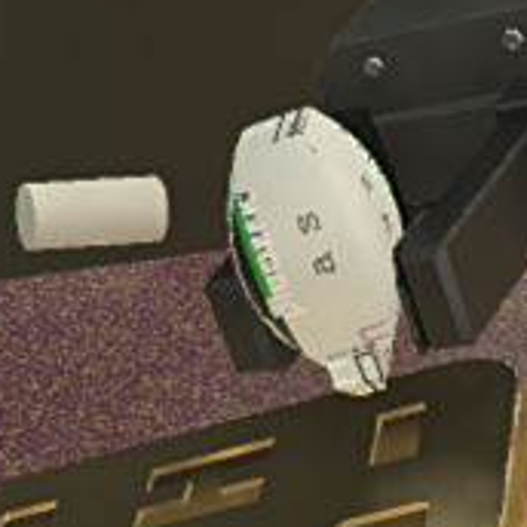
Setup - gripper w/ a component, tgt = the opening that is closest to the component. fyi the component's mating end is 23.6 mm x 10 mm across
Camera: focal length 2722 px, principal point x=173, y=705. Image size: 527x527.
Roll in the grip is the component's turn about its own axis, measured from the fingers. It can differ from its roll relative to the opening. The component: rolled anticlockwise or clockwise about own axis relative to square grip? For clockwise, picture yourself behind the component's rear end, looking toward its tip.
anticlockwise
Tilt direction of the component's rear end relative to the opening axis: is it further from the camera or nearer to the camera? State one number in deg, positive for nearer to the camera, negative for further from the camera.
-1
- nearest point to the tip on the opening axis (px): x=374, y=370
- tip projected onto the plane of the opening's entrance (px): x=398, y=442
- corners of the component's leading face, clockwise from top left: x=366, y=369, x=389, y=362, x=384, y=388, x=360, y=395
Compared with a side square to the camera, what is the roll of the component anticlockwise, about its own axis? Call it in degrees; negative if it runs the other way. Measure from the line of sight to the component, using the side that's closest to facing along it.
-15
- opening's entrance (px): x=397, y=433
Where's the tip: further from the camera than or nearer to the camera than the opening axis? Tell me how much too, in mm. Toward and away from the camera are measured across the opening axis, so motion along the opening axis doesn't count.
nearer, 4.2 mm
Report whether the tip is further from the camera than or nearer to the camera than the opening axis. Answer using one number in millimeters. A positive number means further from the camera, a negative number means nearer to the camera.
-4.2
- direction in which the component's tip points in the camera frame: [0.38, 0.81, 0.45]
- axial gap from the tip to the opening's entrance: 15.2 mm
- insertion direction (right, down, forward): [0.35, 0.81, 0.46]
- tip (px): x=375, y=378
